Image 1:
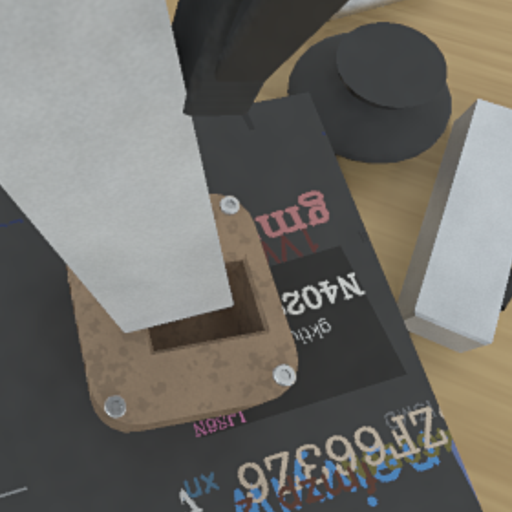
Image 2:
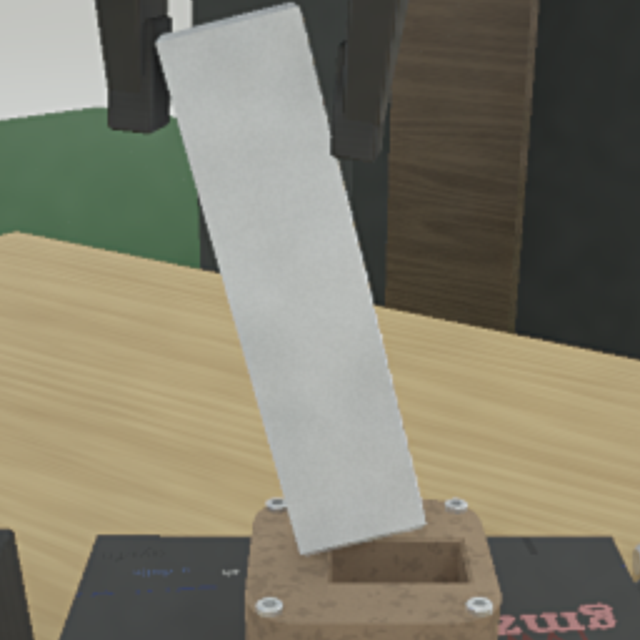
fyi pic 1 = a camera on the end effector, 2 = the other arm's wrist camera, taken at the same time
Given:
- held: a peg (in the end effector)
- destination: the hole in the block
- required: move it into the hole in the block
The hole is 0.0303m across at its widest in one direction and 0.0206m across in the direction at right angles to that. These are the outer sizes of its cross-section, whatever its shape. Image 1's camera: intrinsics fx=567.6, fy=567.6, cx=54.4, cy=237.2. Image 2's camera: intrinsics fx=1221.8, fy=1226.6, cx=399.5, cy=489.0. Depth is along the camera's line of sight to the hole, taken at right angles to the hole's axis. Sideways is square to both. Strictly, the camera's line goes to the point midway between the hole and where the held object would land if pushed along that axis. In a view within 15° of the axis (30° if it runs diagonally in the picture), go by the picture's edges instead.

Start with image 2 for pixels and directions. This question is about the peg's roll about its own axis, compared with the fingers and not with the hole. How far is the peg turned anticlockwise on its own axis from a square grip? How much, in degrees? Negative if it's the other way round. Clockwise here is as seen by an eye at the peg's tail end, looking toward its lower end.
7

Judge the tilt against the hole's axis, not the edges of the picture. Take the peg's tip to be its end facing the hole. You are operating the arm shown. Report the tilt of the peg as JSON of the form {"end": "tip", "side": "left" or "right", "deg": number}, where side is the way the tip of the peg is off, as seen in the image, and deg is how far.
{"end": "tip", "side": "right", "deg": 15}

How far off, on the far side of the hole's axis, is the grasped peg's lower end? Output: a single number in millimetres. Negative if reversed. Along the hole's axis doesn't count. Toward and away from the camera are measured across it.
3.7

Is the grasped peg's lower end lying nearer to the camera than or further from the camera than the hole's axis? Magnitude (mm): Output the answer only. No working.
3.7 mm further

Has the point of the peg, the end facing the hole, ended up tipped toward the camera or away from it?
Toward the camera

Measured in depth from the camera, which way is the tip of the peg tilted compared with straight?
Toward the camera

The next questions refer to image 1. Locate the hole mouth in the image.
(199, 303)

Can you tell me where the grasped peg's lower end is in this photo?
(170, 288)

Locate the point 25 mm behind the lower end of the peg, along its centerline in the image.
(151, 250)

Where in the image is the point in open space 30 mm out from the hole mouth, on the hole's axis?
(222, 267)

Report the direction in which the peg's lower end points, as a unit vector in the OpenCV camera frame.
[0.34, 0.42, 0.84]

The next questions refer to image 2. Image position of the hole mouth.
(398, 559)

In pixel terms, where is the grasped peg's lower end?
(363, 529)

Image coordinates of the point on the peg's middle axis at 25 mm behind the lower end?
(336, 426)

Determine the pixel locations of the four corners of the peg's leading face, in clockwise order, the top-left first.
(309, 530), (417, 504), (421, 528), (307, 555)

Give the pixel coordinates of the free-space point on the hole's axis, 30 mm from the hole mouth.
(402, 436)

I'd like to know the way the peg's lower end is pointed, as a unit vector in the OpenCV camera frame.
[0.23, 0.92, 0.31]

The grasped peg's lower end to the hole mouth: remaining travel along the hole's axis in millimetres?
5.4 mm

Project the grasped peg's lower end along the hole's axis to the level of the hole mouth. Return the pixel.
(363, 550)

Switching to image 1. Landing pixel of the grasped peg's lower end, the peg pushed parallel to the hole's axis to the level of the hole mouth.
(167, 294)
